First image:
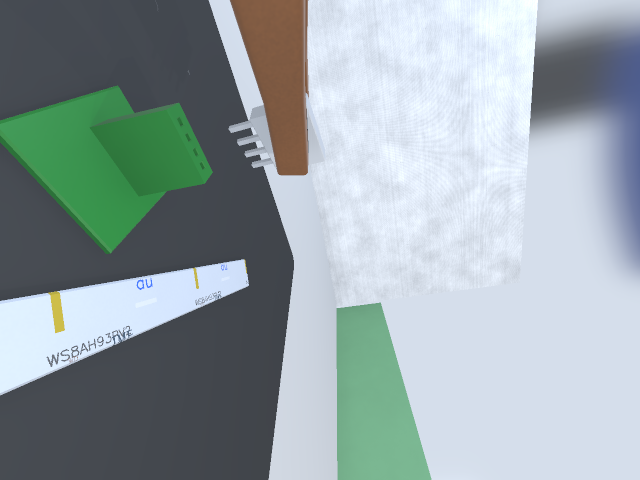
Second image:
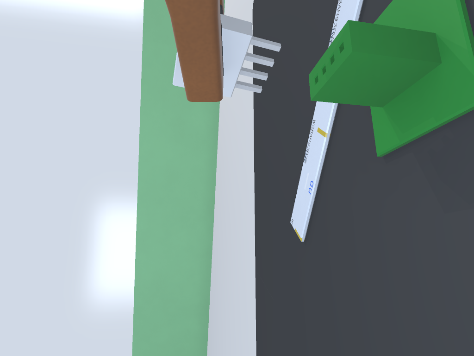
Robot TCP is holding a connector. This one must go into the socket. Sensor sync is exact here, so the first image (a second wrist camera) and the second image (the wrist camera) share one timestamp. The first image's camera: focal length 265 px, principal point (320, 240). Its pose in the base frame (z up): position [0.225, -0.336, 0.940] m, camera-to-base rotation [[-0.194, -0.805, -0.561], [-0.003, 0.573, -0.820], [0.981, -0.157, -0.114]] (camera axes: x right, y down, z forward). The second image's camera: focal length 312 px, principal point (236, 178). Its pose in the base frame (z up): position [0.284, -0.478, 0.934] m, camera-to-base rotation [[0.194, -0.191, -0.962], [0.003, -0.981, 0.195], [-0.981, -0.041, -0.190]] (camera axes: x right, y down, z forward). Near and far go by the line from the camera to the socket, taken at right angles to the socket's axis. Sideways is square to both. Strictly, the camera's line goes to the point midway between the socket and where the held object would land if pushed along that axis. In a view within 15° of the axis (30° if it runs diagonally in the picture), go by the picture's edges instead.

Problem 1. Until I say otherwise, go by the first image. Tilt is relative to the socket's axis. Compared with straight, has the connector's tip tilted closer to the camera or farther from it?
Farther from the camera.
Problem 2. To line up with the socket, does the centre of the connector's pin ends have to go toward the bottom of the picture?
No
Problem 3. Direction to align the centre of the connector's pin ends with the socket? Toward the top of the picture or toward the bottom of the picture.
Up
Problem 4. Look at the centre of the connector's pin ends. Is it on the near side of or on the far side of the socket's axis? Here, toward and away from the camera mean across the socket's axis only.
Far side
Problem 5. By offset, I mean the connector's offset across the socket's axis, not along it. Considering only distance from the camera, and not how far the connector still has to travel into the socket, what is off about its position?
It is too far from the camera
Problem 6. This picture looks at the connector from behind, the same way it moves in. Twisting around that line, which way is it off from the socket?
Counterclockwise.
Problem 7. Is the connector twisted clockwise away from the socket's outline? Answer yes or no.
No
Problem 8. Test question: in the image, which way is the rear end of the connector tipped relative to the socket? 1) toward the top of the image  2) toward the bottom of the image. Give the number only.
1
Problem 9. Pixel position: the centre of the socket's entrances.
(192, 144)
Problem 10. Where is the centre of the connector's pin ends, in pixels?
(242, 148)
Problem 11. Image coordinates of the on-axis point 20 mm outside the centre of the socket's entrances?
(248, 132)
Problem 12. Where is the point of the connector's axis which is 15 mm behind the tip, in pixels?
(282, 138)
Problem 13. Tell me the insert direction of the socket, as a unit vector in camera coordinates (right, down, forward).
[-0.98, 0.16, 0.11]
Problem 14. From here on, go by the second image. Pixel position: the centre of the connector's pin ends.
(269, 70)
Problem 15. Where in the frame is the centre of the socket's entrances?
(327, 64)
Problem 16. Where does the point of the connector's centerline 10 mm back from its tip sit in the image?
(237, 62)
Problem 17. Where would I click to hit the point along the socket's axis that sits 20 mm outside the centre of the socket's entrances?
(260, 57)
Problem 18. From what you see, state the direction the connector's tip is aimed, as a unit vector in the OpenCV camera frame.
[0.96, 0.15, 0.23]
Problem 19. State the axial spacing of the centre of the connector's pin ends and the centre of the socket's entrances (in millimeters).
16 mm
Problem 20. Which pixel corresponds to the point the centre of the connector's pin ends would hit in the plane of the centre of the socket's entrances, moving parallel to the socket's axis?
(320, 75)
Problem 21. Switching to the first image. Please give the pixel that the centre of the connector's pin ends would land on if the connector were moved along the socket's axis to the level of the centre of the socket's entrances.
(199, 157)
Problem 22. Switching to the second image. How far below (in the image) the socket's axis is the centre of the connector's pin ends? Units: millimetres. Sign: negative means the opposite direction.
+3
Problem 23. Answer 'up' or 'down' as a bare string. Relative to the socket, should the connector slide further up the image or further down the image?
up
